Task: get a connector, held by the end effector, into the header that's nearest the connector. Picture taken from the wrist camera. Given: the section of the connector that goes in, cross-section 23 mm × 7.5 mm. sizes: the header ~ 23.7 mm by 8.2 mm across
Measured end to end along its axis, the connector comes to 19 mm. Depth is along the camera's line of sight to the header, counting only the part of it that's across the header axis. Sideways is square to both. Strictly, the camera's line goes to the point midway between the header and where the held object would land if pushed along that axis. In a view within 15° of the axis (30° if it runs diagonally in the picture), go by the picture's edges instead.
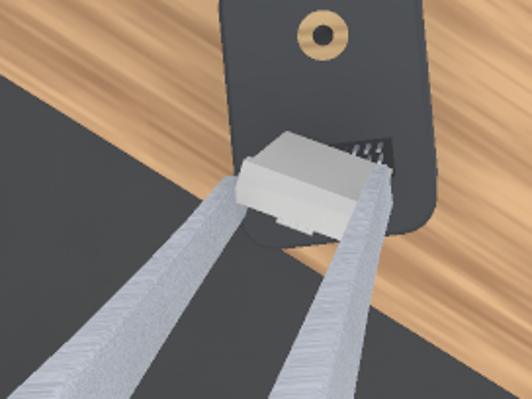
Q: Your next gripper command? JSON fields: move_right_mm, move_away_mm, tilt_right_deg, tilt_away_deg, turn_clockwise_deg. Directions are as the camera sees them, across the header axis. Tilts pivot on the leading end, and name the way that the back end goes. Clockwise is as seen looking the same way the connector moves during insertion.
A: {"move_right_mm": -0.2, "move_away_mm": 0.1, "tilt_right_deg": 8, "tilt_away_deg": -9, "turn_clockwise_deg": -24}

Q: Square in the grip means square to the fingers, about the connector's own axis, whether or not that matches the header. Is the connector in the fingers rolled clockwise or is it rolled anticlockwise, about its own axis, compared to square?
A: clockwise

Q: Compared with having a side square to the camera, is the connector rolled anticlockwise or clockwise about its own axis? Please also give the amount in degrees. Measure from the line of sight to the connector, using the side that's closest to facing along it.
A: 23.5° anticlockwise

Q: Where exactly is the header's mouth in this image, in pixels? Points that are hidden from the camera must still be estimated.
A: (335, 163)

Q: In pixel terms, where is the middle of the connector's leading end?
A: (334, 166)

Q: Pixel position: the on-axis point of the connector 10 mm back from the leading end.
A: (317, 185)

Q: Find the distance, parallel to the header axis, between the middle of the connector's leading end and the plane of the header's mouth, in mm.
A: 2.3 mm

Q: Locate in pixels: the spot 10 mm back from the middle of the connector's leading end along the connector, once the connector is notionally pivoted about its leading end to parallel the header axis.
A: (327, 180)
